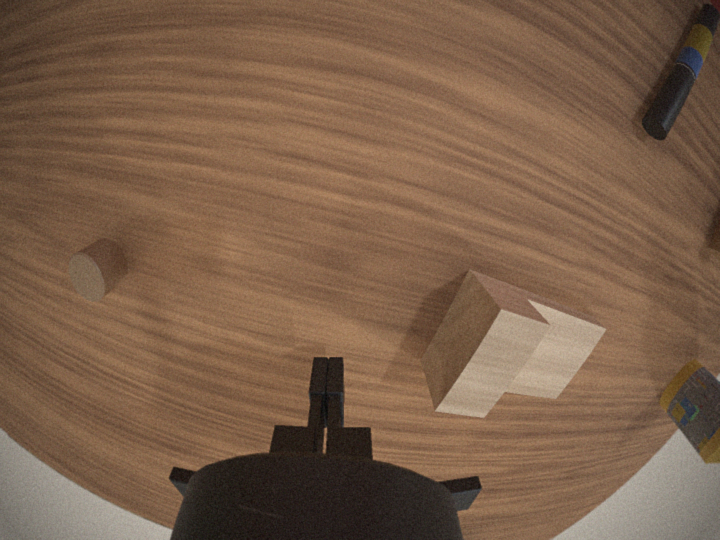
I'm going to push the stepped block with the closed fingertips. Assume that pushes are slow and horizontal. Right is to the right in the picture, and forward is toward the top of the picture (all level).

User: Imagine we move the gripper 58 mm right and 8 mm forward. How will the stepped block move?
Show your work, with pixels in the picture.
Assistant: The push goes from (329, 375) to (454, 357).
In the picture, it goes mostly right.
The center of mass is at (512, 348). Projected to the push's height, it's at (514, 352).
The push's line passes through the center of mass.
Pushing right, through the center of mass, slides it with almost no turn.
Answer: It slides along with almost no turn.
